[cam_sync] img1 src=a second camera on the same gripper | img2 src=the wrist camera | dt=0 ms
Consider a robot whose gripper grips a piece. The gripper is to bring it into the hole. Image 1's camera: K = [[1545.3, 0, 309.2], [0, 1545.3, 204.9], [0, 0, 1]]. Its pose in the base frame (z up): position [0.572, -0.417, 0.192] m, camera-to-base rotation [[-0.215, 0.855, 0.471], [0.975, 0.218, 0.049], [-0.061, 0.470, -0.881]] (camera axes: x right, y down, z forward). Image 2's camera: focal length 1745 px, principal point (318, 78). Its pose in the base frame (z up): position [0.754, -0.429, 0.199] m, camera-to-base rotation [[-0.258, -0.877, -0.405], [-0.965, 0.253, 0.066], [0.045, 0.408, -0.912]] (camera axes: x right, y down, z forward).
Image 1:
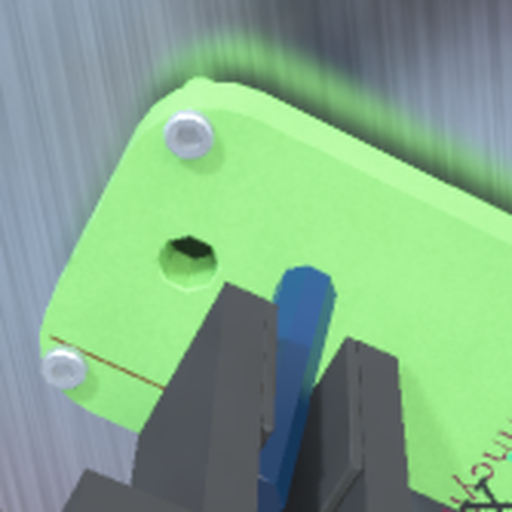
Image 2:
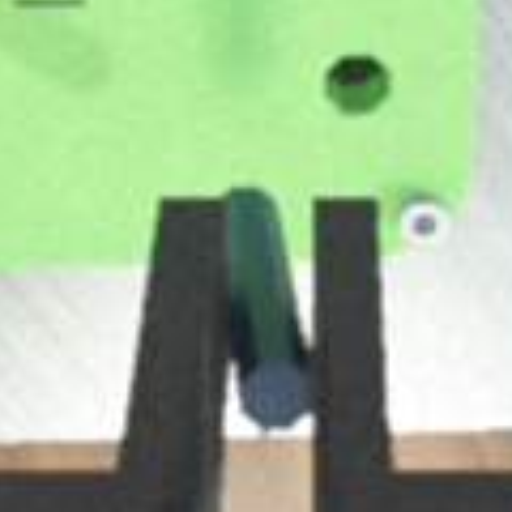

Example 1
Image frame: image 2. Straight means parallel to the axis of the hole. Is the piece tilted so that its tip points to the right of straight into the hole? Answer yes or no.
no
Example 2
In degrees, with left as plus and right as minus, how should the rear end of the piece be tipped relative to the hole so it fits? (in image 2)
+4°
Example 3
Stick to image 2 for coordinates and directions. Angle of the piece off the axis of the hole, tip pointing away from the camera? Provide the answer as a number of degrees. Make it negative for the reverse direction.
4
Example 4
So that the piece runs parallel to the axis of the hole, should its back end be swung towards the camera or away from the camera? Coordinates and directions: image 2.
Away
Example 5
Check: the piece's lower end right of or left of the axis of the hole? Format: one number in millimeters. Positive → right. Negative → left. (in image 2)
-13.2
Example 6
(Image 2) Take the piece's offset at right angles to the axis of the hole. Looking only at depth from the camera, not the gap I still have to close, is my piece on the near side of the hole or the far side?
It's on the far side.
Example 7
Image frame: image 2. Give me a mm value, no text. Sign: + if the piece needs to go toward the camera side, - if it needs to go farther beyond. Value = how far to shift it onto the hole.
9.3
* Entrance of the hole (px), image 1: (188, 264)
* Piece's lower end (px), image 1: (306, 289)
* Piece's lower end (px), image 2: (245, 214)
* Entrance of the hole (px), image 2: (356, 83)
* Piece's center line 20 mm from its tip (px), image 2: (260, 300)
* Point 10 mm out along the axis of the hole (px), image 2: (362, 122)
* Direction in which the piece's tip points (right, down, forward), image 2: [-0.11, -0.34, 0.93]
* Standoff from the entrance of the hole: 10.8 mm
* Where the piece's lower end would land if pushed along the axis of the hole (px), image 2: (245, 168)
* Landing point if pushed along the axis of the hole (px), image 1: (312, 245)
